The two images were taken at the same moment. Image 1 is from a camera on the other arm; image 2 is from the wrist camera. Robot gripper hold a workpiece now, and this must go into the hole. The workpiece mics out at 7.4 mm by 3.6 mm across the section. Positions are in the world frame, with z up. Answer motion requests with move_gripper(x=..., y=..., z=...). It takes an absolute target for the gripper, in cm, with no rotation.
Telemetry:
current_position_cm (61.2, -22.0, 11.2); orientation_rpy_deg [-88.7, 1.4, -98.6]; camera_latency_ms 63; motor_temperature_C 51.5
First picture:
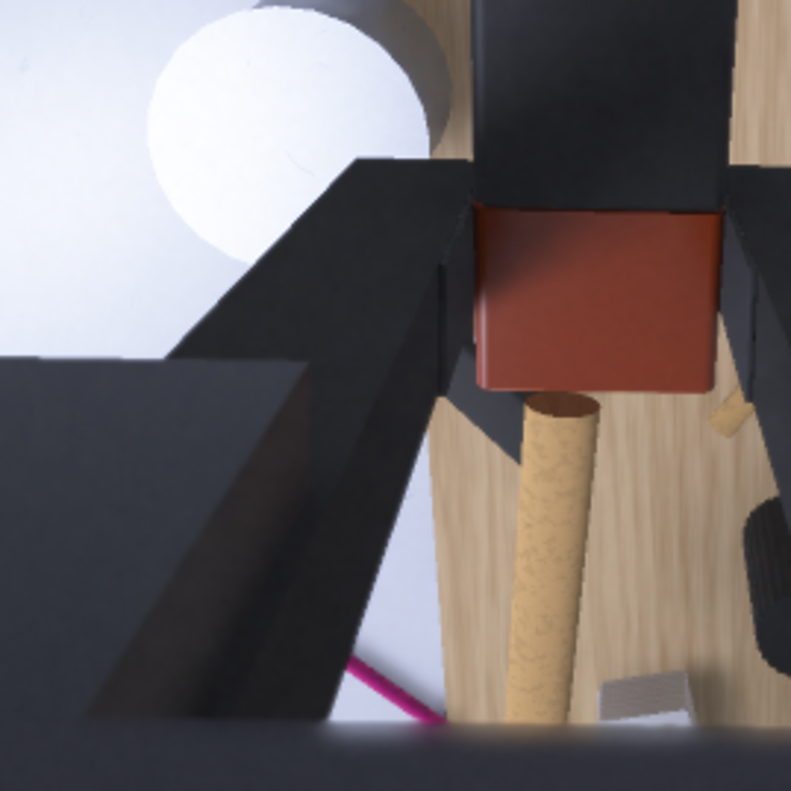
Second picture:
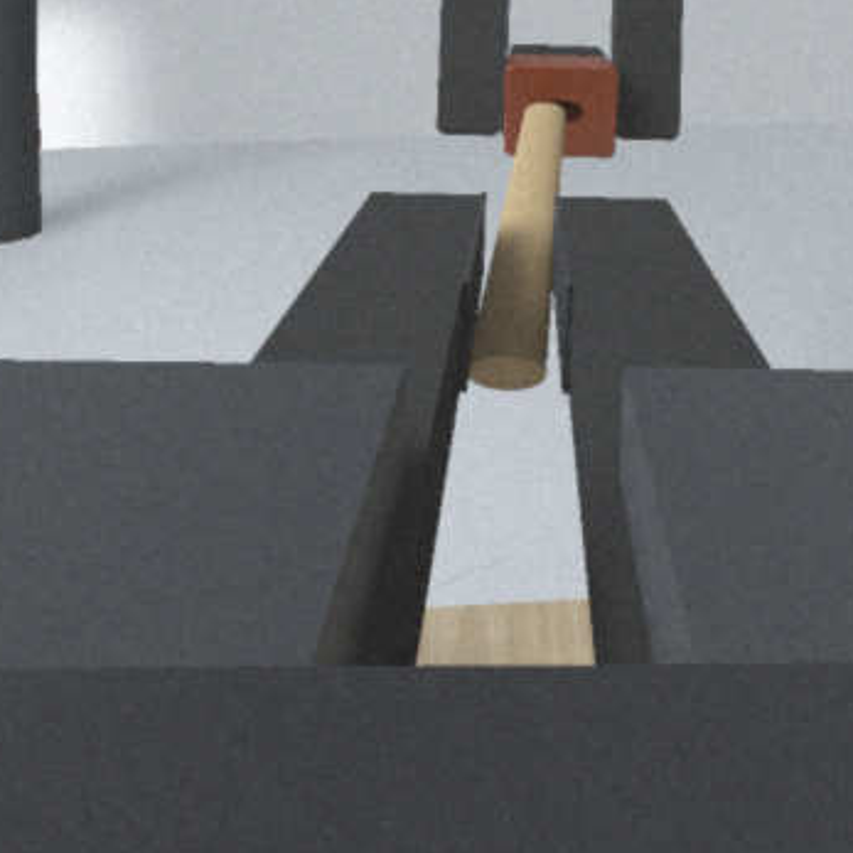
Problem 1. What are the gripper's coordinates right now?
(61.2, -22.0, 11.2)
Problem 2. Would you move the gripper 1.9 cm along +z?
move_gripper(x=61.2, y=-22.0, z=13.1)
